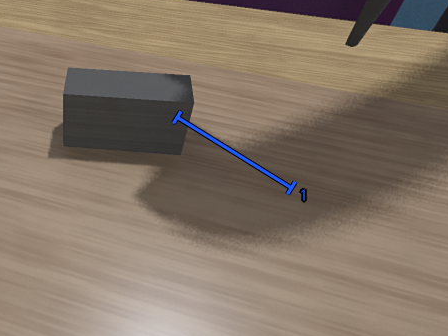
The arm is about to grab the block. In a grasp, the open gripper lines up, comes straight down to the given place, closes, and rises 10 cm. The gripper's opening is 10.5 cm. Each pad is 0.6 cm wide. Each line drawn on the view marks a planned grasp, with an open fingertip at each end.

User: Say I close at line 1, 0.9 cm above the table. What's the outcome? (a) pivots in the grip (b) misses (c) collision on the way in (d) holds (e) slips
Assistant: c
